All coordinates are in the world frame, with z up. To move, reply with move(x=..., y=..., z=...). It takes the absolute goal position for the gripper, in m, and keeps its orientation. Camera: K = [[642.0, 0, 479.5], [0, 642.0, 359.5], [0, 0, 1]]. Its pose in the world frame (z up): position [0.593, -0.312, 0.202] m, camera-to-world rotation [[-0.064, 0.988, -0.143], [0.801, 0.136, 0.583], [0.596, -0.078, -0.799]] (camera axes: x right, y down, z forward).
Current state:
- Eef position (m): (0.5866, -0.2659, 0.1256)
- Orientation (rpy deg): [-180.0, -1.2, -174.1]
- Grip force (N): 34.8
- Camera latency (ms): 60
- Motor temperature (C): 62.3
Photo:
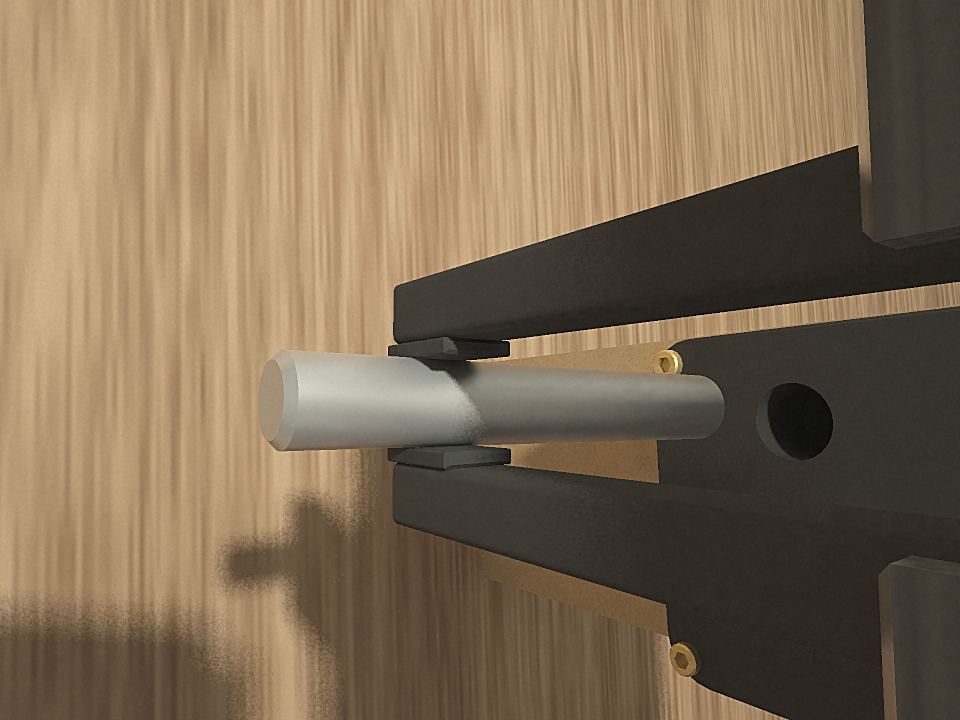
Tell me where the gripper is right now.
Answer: (0.5866, -0.2659, 0.1256)
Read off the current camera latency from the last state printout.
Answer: 60 ms
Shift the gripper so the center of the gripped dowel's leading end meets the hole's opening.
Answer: move(x=0.5878, y=-0.2464, z=0.1326)
